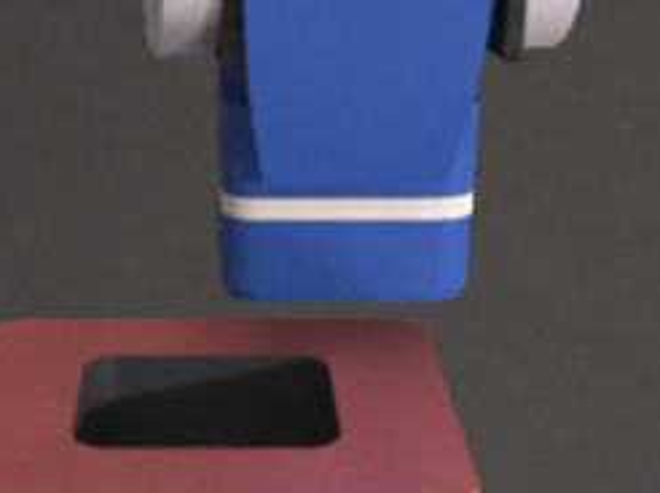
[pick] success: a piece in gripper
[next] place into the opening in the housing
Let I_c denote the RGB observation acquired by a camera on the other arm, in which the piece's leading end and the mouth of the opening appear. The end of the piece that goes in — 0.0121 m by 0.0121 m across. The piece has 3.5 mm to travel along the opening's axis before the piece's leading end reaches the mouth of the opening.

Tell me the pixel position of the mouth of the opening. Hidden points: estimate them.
[206, 398]
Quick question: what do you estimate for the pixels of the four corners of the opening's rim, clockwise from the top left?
[85, 354], [327, 354], [344, 449], [68, 449]
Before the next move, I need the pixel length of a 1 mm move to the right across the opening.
20.9
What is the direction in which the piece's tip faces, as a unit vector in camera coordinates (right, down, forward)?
[0.00, 0.87, 0.49]
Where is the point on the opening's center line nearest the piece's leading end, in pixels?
[206, 328]
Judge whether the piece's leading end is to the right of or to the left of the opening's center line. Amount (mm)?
6.3 mm right
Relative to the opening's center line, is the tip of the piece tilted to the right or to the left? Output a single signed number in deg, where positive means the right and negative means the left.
0
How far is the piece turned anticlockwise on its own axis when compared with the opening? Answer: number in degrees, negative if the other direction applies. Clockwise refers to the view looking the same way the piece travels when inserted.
+1
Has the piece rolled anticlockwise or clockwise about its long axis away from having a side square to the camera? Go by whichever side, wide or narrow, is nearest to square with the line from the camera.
anticlockwise
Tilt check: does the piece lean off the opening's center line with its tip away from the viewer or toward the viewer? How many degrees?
0°
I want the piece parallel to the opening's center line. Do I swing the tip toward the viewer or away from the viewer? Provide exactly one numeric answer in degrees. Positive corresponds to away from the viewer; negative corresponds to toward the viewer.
0
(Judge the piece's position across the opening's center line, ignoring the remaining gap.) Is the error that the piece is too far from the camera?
Yes
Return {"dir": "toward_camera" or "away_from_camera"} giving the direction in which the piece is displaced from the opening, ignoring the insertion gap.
{"dir": "away_from_camera"}
